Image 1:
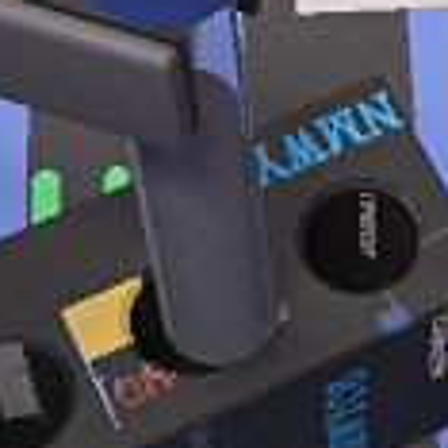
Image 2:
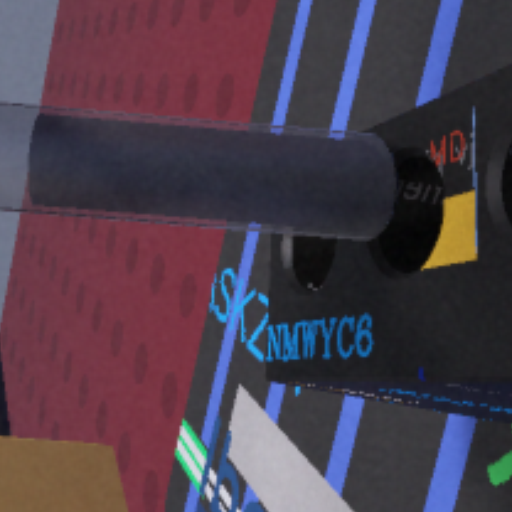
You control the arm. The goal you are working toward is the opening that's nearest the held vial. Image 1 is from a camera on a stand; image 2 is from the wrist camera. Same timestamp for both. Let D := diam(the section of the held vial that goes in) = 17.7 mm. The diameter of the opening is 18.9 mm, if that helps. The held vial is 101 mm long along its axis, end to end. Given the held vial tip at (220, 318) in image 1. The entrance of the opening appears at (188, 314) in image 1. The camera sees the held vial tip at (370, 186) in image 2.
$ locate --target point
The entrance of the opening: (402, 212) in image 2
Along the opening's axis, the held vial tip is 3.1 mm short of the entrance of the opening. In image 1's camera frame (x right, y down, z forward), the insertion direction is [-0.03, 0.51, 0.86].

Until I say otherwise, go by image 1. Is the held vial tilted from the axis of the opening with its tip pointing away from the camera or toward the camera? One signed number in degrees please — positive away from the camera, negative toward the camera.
-5.2

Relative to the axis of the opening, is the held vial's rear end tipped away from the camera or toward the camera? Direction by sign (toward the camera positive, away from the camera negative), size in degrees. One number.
-5.2

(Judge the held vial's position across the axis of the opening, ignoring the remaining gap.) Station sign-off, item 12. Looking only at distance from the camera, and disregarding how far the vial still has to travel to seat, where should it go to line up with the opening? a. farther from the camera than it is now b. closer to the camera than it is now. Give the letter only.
a

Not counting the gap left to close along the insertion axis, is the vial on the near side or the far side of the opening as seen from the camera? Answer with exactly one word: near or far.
near

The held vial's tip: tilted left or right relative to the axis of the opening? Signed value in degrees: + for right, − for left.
1.2

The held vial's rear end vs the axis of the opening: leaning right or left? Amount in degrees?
left, 1.2 degrees

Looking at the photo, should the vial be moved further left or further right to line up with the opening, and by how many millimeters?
Further left, 4.9 mm

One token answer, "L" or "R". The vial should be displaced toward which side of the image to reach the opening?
L
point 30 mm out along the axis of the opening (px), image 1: (175, 225)
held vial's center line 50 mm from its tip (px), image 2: (72, 162)
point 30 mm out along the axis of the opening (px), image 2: (219, 180)
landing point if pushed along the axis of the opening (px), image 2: (389, 190)
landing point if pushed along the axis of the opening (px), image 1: (222, 327)

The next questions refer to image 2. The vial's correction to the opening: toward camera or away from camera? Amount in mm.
Toward camera, 4.8 mm.

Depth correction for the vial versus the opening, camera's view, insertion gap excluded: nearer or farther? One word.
nearer
